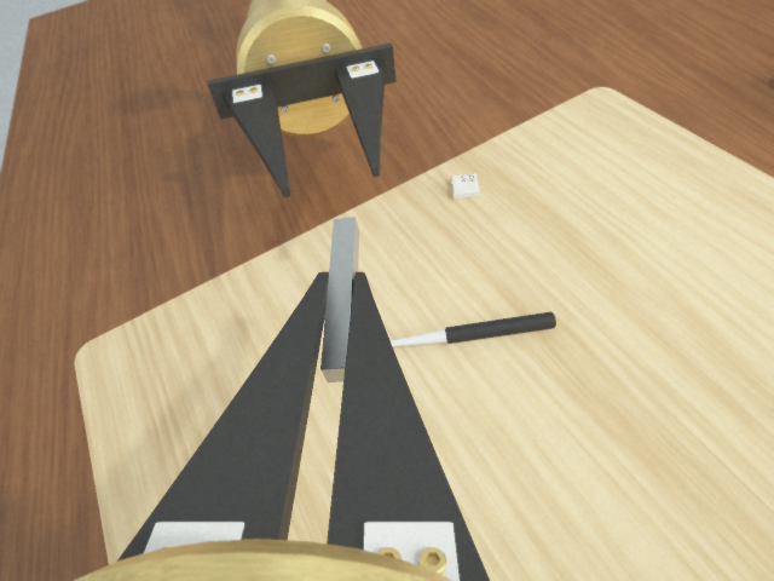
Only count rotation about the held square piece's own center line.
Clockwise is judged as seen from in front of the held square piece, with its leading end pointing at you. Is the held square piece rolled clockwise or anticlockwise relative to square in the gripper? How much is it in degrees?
9° clockwise
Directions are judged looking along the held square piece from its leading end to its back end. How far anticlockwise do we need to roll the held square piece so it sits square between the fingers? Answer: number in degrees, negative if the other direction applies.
9
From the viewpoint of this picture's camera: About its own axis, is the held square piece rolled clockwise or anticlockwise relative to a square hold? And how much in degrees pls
9° anticlockwise
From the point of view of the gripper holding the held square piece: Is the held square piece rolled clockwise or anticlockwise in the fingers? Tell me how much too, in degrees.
9° anticlockwise
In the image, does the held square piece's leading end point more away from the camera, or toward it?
Away
